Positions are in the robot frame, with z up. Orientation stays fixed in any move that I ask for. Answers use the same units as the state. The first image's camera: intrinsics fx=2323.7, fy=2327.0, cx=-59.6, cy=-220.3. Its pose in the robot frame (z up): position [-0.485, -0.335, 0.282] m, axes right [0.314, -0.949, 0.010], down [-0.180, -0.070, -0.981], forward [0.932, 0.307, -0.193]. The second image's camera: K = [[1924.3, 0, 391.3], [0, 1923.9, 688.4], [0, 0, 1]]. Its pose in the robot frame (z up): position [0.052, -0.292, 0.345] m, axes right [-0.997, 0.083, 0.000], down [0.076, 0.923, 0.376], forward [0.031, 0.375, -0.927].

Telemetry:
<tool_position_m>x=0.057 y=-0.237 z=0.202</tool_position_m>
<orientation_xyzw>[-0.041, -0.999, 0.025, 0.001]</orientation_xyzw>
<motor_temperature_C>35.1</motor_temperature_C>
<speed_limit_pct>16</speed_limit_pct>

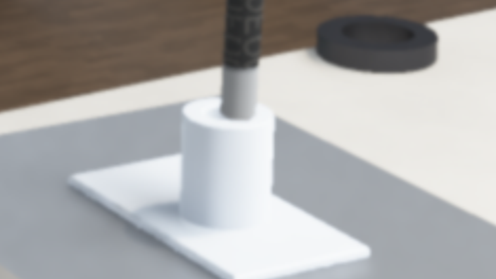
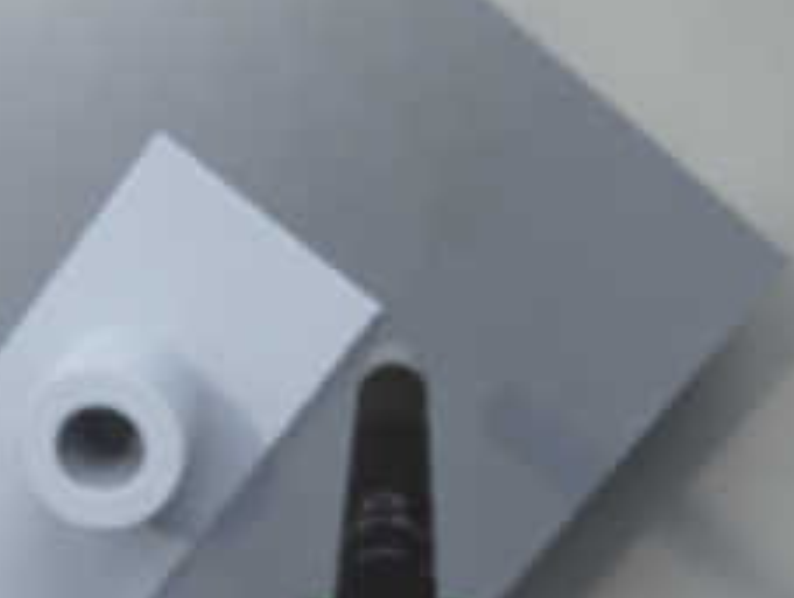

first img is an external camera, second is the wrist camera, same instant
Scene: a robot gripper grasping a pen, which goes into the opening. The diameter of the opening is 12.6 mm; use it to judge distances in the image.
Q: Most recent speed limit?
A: 16%

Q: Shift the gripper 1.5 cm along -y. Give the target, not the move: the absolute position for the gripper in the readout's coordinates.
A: x=0.057 y=-0.252 z=0.202

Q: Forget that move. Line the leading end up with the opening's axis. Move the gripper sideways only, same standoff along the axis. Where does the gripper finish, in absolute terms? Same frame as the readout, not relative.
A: x=0.100 y=-0.226 z=0.202
